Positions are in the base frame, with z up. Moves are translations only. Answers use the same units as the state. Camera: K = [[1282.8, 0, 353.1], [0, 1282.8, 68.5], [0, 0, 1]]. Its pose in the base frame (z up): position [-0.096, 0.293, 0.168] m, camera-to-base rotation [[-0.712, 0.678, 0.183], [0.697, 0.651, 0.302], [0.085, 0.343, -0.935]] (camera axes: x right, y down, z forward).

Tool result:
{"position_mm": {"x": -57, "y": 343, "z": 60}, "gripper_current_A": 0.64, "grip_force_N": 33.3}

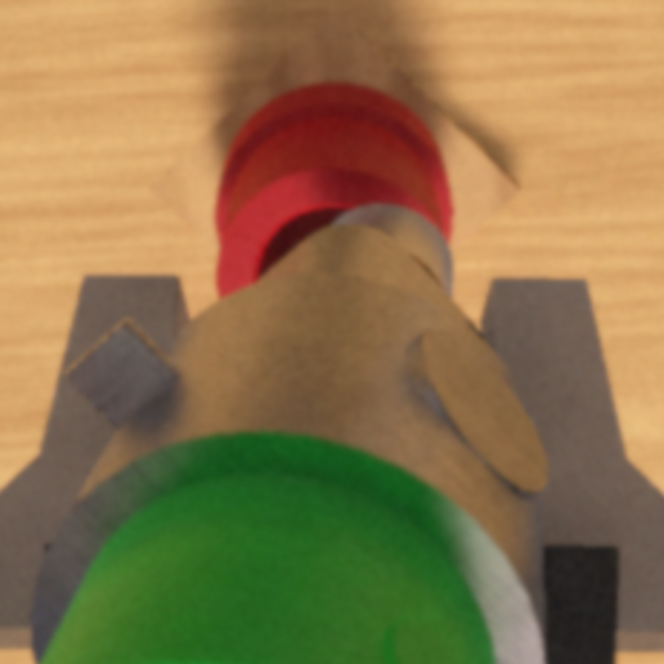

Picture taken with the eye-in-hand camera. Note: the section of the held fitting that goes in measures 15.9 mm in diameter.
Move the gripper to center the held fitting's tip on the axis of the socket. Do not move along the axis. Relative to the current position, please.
{"x": 8, "y": 0, "z": 0}

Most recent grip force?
33.3 N
